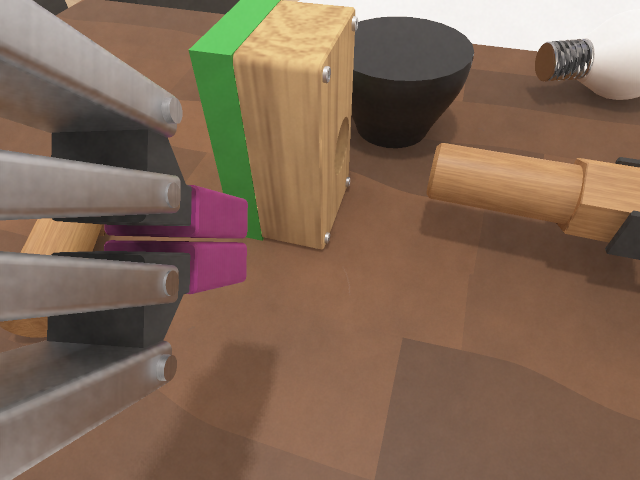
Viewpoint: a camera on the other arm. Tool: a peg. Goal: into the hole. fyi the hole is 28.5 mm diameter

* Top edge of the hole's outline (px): [346, 116]
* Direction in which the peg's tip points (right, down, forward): [-0.95, -0.22, 0.23]
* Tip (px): [431, 170]

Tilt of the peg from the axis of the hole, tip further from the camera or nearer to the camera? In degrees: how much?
2 degrees further
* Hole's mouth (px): [341, 146]
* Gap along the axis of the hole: 44.8 mm

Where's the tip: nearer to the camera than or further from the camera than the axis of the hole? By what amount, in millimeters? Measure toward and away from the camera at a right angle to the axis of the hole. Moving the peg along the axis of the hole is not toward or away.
Unclear from this view: probably between 6.0 mm nearer and 6.0 mm further. I'd look again from closer, or from another side.
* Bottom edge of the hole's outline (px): [337, 174]
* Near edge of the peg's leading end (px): [430, 170]
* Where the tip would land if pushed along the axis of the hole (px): [341, 155]

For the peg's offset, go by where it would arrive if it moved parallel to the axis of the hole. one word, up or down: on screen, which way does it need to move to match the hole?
up

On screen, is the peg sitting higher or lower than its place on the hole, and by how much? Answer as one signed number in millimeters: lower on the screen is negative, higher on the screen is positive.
-4.4 mm

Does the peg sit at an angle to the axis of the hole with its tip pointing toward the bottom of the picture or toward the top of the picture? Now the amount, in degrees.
1 degree up
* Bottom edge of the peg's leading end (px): [426, 193]
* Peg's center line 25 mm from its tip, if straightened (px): [484, 178]
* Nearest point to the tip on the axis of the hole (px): [433, 161]
